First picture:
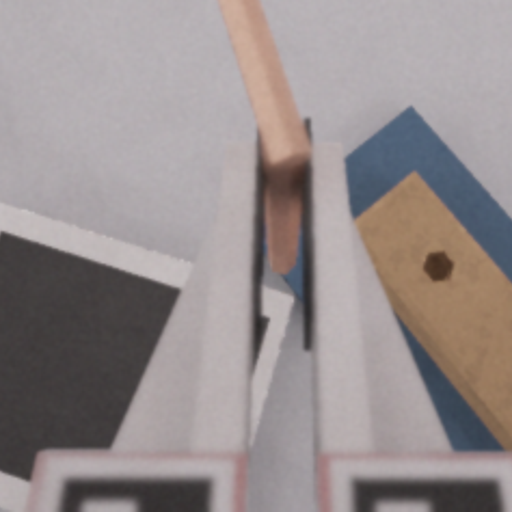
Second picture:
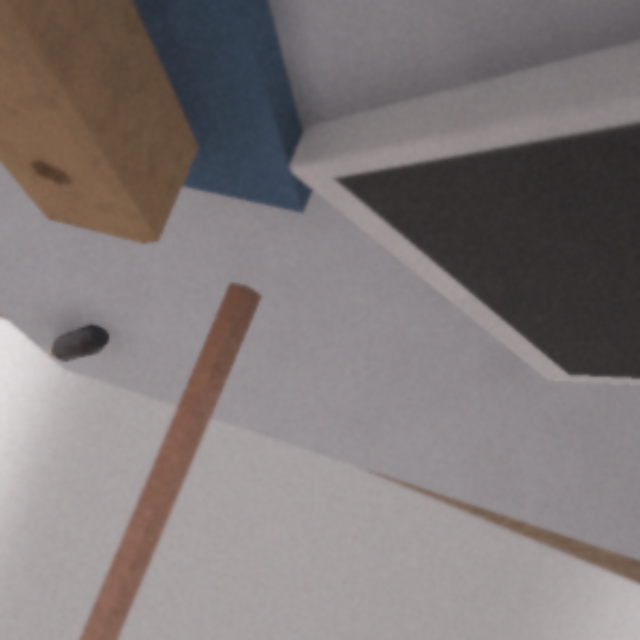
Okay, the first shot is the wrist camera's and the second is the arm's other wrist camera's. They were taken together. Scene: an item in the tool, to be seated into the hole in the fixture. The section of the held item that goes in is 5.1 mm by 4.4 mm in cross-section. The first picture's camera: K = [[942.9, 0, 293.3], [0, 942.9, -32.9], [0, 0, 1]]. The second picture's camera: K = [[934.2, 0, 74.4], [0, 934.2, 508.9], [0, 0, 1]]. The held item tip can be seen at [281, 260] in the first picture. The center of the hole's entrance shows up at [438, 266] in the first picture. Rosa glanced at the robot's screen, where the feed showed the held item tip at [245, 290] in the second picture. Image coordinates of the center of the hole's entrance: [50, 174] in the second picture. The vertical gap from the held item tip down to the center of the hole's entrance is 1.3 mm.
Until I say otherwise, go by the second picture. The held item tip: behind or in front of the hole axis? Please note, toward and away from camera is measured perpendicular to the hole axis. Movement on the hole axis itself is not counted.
behind
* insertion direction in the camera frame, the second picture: [0.39, -0.92, 0.04]
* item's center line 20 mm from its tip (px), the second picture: [184, 434]
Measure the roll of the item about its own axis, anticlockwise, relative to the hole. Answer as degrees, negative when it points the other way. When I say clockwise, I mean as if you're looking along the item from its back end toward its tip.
-20
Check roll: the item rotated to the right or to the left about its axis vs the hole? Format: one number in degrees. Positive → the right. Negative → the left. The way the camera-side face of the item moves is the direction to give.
20
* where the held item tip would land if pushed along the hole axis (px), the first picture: [281, 262]
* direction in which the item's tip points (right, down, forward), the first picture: [-0.01, 0.45, 0.89]
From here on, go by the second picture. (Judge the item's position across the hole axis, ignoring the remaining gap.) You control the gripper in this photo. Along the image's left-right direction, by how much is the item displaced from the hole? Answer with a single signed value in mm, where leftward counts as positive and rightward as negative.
-27.7 mm
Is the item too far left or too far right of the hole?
right
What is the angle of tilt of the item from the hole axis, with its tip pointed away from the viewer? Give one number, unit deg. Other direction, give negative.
0
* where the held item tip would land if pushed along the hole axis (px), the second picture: [249, 281]
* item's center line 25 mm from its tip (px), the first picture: [282, 233]
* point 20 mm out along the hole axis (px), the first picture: [457, 245]
